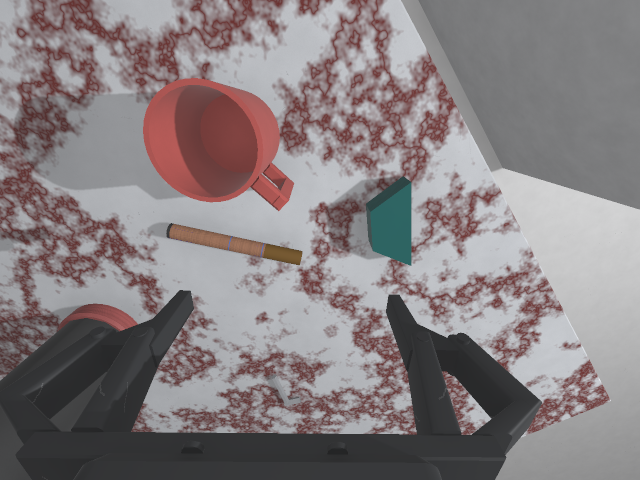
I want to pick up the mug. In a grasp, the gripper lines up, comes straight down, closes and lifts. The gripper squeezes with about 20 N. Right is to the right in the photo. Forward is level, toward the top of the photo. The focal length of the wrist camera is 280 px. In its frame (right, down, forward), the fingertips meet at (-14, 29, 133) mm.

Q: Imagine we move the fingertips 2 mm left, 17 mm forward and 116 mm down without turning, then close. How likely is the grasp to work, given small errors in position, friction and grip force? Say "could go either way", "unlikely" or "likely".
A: unlikely

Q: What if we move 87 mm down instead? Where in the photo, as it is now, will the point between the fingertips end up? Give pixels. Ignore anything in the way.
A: (300, 230)

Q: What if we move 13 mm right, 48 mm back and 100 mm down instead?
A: (317, 275)

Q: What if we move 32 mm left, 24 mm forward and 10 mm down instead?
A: (222, 248)

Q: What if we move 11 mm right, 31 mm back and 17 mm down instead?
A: (315, 327)
